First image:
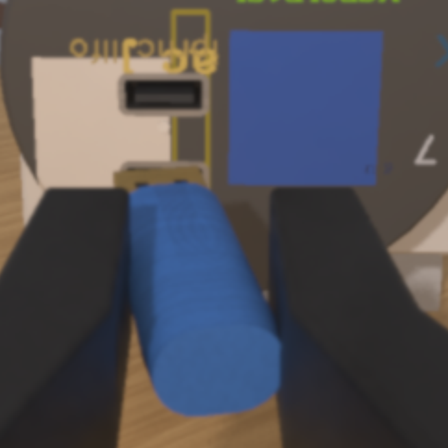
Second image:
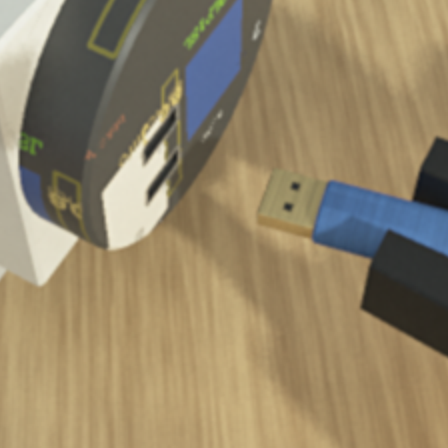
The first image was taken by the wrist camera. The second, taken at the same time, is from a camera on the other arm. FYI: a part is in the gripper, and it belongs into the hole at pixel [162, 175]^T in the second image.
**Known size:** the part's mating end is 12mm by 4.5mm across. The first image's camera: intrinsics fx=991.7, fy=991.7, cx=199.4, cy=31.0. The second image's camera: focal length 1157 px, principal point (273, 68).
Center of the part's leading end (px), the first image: (156, 182)
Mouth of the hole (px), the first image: (164, 182)
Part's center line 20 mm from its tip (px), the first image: (178, 247)
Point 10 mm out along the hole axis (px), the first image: (161, 207)
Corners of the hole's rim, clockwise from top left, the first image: (126, 167), (202, 167), (202, 196), (126, 196)
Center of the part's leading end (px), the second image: (265, 195)
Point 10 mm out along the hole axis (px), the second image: (202, 194)
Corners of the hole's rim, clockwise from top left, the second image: (177, 147), (178, 161), (148, 203), (147, 190)
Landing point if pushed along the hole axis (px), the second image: (161, 146)
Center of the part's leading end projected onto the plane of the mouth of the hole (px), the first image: (165, 121)
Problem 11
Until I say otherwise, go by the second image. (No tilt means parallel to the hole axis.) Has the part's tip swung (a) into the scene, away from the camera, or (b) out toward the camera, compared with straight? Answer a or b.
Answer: b
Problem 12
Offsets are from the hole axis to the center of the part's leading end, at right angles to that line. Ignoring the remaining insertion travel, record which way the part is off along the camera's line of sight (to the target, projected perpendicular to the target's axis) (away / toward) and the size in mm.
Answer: Toward, 9.3 mm
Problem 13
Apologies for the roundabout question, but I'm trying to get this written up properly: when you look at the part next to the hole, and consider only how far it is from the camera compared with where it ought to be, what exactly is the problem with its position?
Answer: It's too close to the camera
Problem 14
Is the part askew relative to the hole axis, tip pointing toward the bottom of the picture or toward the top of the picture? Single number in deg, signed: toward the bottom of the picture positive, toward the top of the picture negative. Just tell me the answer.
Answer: 9.8
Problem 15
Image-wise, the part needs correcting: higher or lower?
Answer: Lower
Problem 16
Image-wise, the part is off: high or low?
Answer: High
